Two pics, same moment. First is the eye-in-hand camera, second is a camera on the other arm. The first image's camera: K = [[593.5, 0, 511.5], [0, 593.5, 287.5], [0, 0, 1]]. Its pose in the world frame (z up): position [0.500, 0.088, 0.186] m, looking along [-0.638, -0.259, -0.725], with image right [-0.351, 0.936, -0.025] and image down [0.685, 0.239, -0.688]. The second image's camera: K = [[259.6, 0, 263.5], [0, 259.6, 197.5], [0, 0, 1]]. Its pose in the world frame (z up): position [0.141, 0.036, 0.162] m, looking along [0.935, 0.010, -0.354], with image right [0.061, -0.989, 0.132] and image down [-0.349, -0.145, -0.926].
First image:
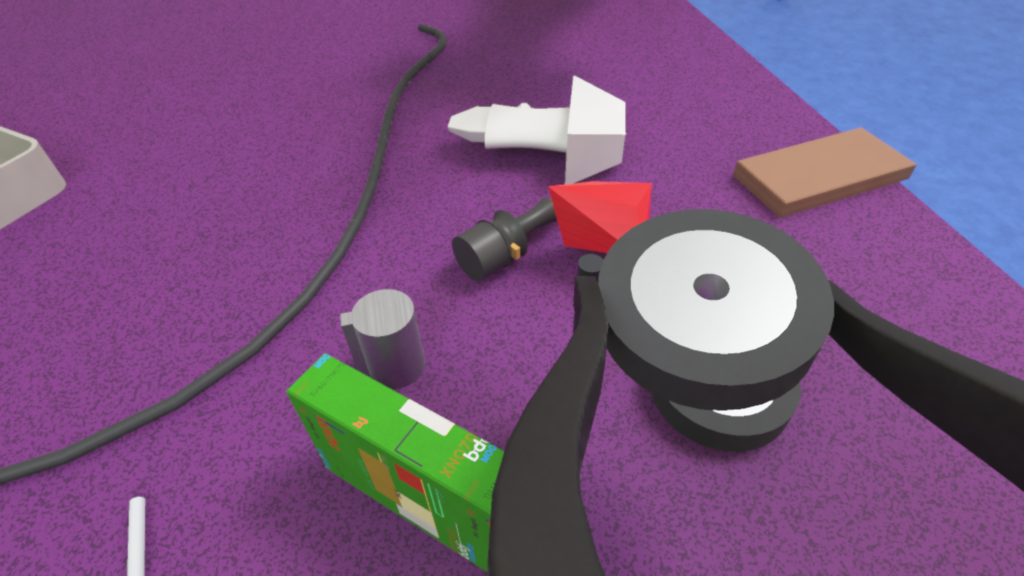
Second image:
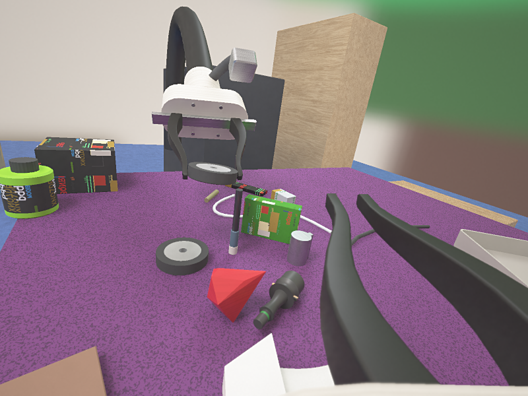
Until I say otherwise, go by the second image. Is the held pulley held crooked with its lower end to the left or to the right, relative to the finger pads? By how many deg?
6 degrees left

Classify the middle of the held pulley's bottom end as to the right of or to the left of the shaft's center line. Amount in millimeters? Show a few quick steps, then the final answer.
Lower end at [212, 178], shaft at [239, 189]
Gap along the axis ≈ 3.5 mm
Pushed straight on, it lands at [212, 181]
Its miss has a component of 27.9 px to the left
Scale that way ≈ 0.99 px/mm
Offset = 27.9 / 0.99 = 28.2 mm
Final answer: 28.2 mm left

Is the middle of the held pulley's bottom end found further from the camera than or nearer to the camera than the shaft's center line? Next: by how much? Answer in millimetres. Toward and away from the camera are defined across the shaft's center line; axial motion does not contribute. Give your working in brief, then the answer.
The second image: lower end at [212, 178], shaft at [239, 189]
The first image: lower end at [703, 317], shaft at [591, 263]
Let g be the gap along the axis, d the offset away from the second image's camera, and s the offset to the right in the second image
s ≈ -28.3 mm
In the second image it looks 8.7 mm out along the axis: 0.94 g + 0.34 d + 0.02 s = 8.7
In the first image it looks -10.4 mm out along the axis: 0.72 g - 0.69 d + 0.02 s = -10.4
Solving: g = 3.4 mm, d = 17.8 mm
Final answer: 17.8 mm further

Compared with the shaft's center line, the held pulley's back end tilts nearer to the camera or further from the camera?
Further

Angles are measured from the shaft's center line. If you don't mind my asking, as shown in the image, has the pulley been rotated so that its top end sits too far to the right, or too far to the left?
Its top end sits 4° too far to the right.

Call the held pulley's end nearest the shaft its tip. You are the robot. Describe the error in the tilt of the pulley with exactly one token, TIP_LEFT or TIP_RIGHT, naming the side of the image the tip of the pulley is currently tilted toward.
TIP_LEFT
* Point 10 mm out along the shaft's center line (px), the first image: [594, 235]
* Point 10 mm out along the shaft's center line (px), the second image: [240, 180]
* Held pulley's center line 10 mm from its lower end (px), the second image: [213, 169]
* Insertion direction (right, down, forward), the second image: [-0.13, 0.93, 0.35]
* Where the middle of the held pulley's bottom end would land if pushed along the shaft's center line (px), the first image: [700, 326]

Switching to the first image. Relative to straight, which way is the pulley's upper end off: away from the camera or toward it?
Its upper end is off toward the camera.

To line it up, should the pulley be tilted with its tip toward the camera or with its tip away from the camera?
Tilt it 5° with its tip toward the camera.
